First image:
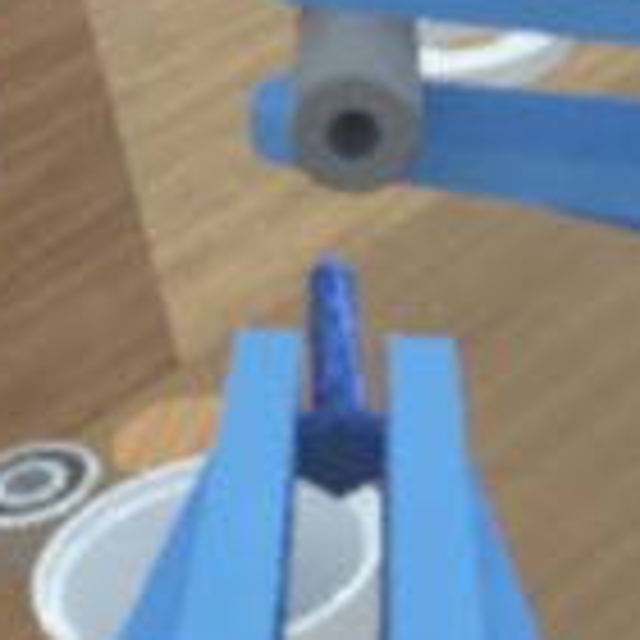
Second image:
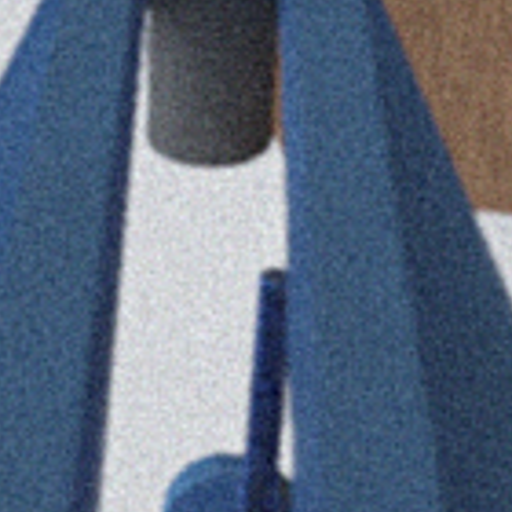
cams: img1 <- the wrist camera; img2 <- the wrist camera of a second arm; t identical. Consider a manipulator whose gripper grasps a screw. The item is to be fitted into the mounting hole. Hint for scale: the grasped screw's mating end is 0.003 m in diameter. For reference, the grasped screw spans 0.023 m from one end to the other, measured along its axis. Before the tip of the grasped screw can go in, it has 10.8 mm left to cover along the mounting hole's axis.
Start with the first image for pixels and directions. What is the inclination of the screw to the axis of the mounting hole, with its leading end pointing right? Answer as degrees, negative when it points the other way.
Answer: -3
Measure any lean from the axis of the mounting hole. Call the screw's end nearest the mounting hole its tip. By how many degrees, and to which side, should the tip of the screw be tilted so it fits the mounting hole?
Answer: 3° to the right
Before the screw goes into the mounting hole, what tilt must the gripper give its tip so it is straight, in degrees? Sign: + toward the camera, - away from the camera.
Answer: +2°
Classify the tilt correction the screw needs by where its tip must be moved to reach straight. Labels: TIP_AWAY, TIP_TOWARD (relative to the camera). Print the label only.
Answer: TIP_TOWARD
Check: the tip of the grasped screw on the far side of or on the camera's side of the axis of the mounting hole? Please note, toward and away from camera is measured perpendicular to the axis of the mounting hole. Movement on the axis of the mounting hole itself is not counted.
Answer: Far side
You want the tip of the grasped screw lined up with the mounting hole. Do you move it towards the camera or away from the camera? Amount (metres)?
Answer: 0.005 m towards
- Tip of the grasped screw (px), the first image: (330, 279)
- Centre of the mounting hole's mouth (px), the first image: (353, 134)
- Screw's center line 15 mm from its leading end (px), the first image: (336, 388)
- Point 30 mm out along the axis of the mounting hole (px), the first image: (344, 352)
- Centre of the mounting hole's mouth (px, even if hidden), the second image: (209, 143)
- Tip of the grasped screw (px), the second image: (277, 275)
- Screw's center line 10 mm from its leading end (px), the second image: (267, 397)
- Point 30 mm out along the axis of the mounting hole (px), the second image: (196, 505)
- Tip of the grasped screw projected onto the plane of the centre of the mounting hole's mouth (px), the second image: (284, 139)
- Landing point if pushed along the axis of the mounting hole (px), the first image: (334, 206)
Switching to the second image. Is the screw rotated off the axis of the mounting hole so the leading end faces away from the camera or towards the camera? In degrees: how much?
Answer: 3° away
